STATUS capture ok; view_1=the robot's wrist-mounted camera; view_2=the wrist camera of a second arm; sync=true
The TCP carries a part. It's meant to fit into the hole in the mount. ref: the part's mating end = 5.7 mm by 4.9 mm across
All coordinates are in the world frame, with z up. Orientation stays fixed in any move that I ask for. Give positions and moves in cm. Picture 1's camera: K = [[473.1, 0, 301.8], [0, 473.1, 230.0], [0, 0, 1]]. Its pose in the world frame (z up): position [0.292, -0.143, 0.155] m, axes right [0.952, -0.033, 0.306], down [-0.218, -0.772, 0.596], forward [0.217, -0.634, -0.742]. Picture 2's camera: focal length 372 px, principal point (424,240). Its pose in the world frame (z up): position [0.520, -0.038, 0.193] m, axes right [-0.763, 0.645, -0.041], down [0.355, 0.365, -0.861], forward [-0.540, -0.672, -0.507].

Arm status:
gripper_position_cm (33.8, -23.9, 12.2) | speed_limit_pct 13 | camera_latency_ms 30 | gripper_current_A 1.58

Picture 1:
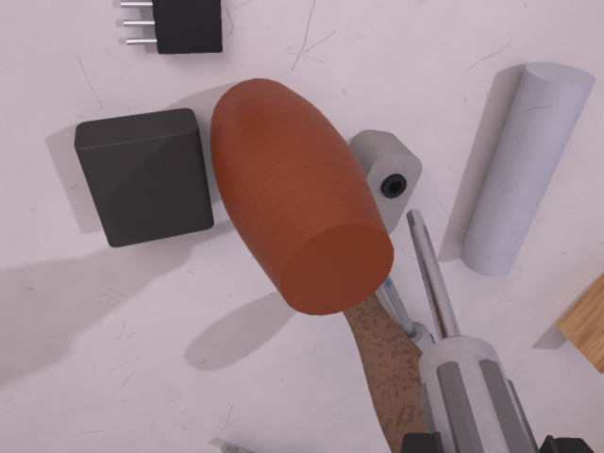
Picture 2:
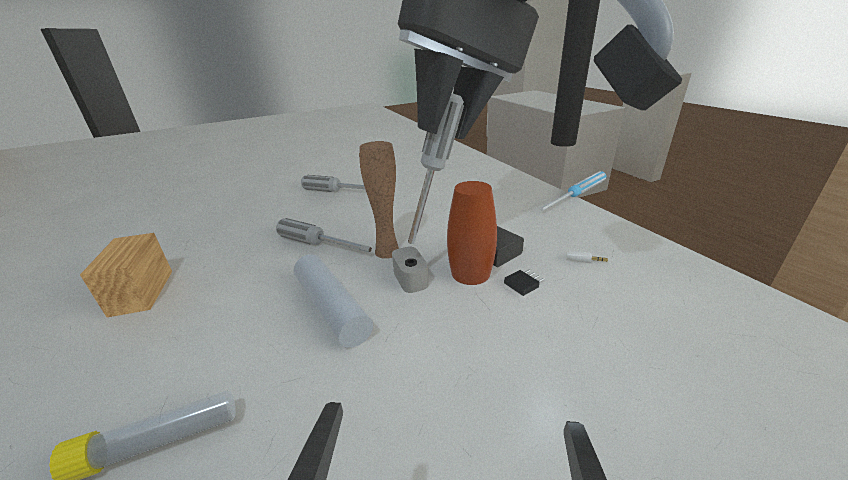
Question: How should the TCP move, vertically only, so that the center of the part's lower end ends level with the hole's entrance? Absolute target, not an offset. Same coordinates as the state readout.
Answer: (33.8, -23.9, 10.4)

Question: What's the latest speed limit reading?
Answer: 13%
